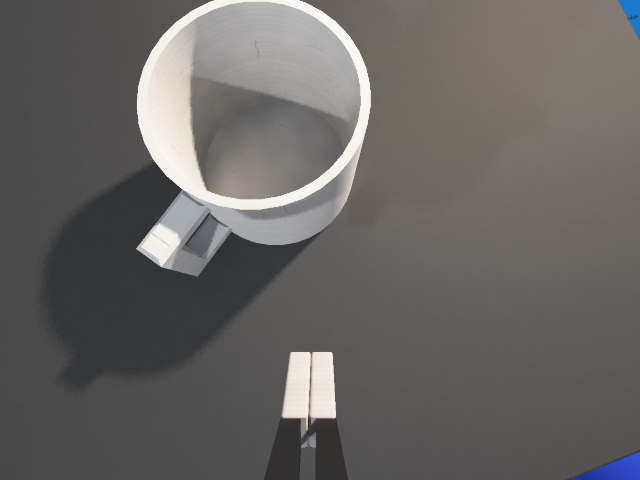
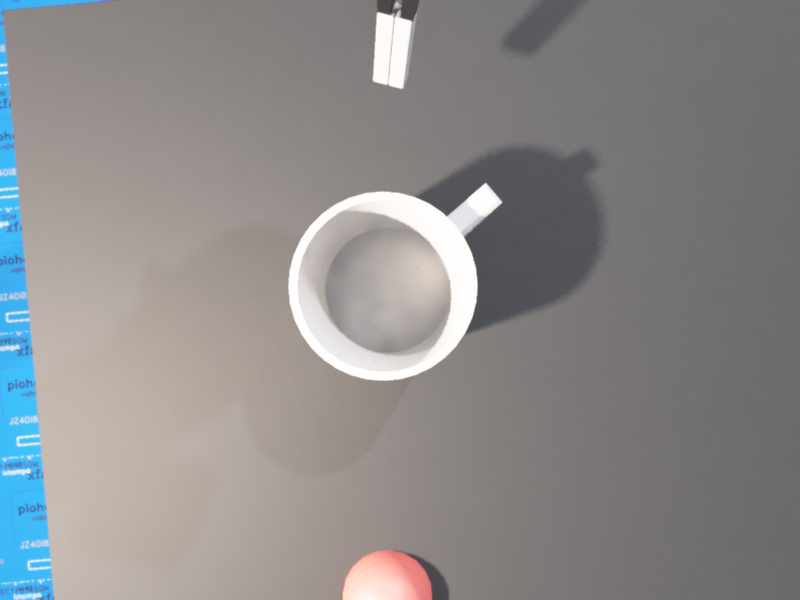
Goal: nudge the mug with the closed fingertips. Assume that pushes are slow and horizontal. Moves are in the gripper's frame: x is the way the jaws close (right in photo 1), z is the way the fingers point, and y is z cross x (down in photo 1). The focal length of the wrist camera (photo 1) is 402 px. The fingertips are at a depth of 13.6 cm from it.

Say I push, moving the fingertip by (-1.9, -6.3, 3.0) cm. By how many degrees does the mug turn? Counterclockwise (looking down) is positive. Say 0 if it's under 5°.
0

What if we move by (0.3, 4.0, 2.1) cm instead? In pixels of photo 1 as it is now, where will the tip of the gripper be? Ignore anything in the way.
(319, 419)

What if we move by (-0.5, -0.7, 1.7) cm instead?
(299, 321)

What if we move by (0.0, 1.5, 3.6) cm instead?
(312, 347)

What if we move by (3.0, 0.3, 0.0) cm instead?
(398, 372)

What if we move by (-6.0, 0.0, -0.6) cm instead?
(125, 374)

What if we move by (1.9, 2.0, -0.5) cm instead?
(366, 423)

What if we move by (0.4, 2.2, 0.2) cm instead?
(322, 413)

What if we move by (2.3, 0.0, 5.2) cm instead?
(362, 300)
